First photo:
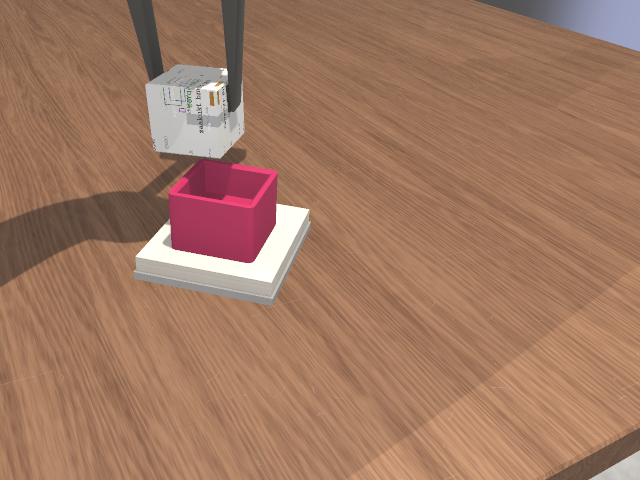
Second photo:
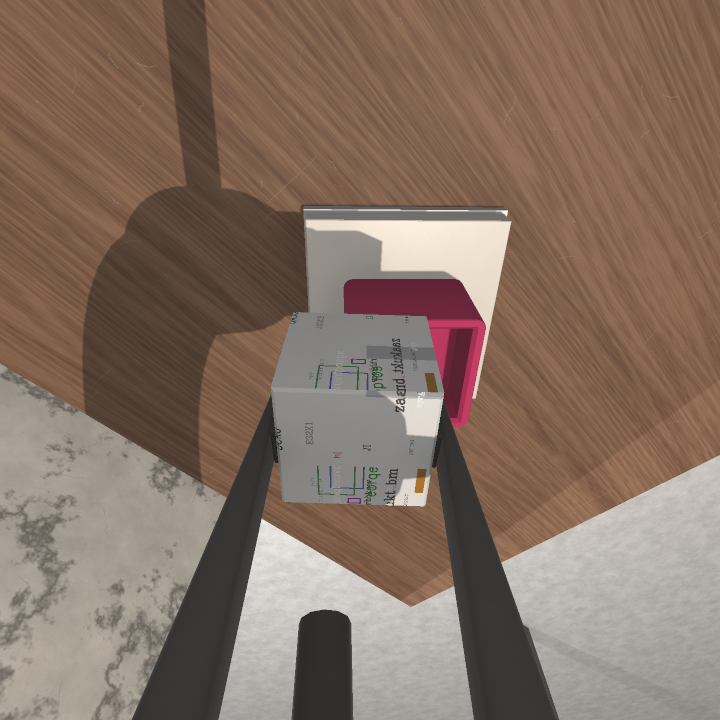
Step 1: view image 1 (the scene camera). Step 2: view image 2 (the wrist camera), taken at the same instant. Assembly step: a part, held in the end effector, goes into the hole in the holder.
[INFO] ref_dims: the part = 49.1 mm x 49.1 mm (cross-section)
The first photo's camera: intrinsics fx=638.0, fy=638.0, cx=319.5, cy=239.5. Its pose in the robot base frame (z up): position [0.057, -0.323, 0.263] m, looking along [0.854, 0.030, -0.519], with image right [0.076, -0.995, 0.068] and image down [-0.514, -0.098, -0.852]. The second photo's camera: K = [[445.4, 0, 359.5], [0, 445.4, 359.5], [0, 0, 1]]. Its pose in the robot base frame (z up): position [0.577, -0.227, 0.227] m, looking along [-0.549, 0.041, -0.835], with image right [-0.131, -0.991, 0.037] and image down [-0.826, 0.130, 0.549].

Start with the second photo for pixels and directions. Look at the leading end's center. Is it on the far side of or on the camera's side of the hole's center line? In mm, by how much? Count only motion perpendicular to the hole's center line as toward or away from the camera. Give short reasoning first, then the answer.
The second photo: leading end at (358, 367), hole at (410, 378)
The first photo: leading end at (200, 142), hole at (225, 181)
Let g be the gap along the axis, d the offset away from the second photo's camera, and s the offset to the right in the second photo
s ≈ -21.5 mm
In the second photo it looks -9.0 mm out along the axis: 0.6 g + 0.8 d + 0.07 s = -9.0
In the first photo it looks 27.7 mm out along the axis: 0.9 g - 0.44 d - 0.08 s = 27.7
Solving: g = 17.8 mm, d = -22.7 mm
=> Camera's side, 22.7 mm
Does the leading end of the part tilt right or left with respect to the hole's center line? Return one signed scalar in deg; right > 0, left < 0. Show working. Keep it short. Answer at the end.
Leading end at (358, 367)
30 mm back along its center line: (356, 416)
If it were straight, that would be at (361, 416)
The difference has a component of 4.5 px left
At about 2.89 px/mm, that's 4.5 / 2.89 = 1.6 mm
Its tail end leans asin(1.6 / 30) = 3° that way, so its leading end points right
=> 3
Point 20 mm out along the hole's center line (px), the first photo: (224, 155)
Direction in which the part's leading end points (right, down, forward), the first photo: [-0.02, 0.86, 0.51]
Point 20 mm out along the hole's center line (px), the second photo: (417, 406)
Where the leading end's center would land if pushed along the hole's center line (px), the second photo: (356, 344)
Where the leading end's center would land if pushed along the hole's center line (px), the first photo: (201, 165)
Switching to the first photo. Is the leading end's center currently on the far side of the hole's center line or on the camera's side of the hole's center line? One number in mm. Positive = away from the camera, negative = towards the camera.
26.6
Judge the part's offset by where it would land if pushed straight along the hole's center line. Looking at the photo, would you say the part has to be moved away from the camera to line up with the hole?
No
